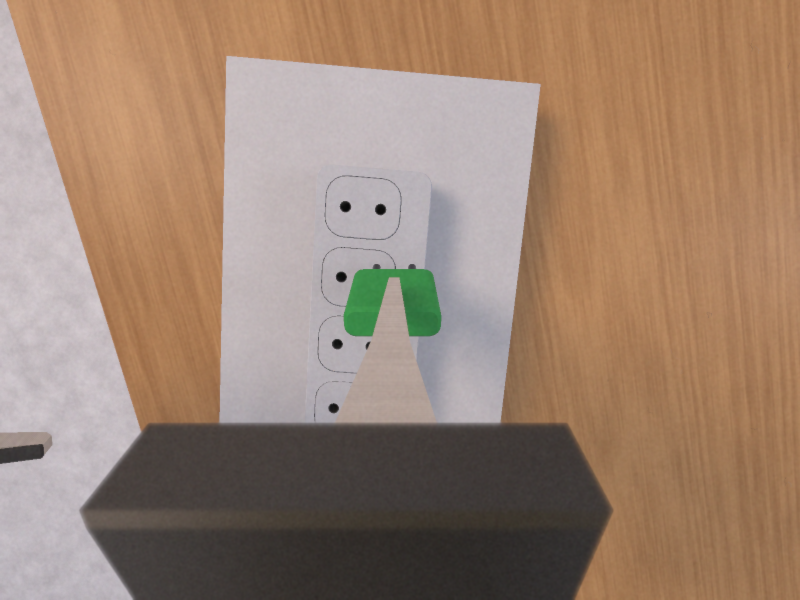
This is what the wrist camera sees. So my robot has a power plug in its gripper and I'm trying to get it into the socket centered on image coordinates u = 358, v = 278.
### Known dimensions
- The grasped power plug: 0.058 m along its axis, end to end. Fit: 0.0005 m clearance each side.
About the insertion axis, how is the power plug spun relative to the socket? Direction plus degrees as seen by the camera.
CCW 5°
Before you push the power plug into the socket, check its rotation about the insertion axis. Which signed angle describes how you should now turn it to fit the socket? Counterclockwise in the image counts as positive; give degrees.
-5°
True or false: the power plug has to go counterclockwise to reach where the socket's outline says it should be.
False.
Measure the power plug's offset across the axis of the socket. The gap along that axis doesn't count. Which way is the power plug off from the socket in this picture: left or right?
right
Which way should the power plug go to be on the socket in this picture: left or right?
left
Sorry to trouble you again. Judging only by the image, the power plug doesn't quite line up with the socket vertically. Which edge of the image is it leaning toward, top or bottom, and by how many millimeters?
Top, 6 mm
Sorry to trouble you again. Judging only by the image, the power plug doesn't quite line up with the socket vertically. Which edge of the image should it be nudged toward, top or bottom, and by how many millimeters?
Bottom, 6 mm
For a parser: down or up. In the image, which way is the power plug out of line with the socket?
up
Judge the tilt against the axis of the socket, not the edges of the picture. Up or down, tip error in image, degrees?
Up 20°
